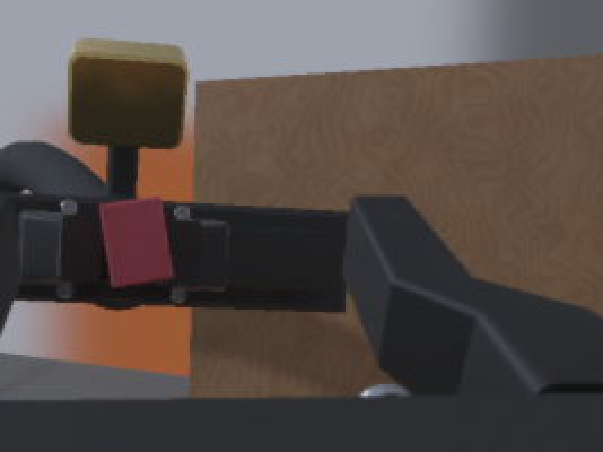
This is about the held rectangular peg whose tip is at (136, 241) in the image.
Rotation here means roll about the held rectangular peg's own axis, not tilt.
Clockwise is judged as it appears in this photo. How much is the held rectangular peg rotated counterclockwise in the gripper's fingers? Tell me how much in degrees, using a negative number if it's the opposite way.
+12
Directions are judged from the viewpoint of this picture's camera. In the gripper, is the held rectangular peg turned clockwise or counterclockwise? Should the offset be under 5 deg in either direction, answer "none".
Counterclockwise
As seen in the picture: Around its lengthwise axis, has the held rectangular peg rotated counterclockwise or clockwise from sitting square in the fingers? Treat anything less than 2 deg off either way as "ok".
Counterclockwise
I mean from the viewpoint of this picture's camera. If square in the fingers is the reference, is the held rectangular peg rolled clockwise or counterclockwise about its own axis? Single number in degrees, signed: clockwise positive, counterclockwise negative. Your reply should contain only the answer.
-12
